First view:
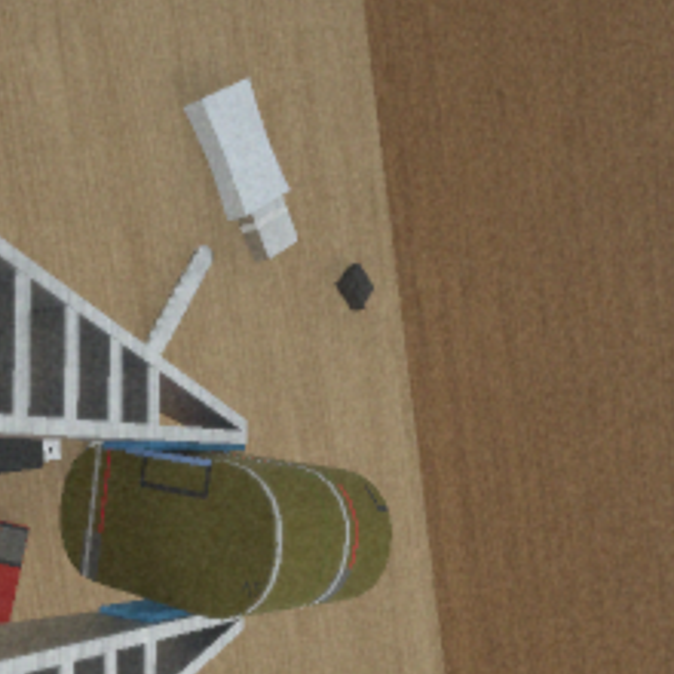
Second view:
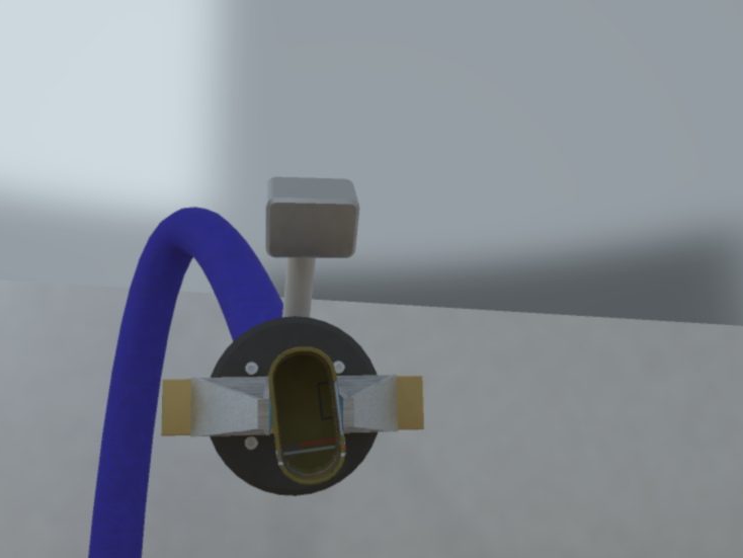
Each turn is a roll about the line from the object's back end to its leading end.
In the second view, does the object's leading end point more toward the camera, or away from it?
Toward

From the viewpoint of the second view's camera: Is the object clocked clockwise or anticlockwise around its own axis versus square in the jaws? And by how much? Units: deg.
Anticlockwise, 6°

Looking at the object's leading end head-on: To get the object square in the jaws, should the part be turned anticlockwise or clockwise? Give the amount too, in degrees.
Clockwise, 6°

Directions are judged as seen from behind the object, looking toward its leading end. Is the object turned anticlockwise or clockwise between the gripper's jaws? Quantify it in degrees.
Clockwise, 6°

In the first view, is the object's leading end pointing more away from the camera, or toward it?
Away

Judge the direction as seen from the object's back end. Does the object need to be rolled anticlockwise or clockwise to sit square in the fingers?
Anticlockwise
